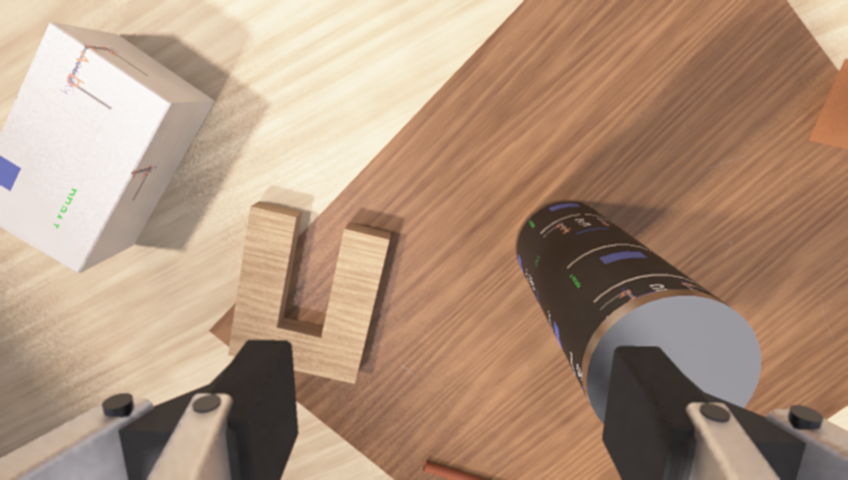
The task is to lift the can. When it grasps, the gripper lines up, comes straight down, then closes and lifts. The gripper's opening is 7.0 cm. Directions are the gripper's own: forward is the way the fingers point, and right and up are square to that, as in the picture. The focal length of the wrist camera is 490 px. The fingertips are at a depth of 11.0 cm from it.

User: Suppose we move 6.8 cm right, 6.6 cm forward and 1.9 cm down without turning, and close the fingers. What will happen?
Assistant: It's held firmly, and lifts cleanly.

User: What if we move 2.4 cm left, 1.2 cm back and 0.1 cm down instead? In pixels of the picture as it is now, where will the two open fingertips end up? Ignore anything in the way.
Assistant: [160, 425] and [506, 432]

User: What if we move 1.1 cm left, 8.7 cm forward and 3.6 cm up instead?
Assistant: [321, 171] and [508, 173]

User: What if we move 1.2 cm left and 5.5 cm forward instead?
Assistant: [303, 293] and [513, 296]

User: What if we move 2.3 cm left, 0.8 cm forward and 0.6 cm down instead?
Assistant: [214, 390] and [499, 395]
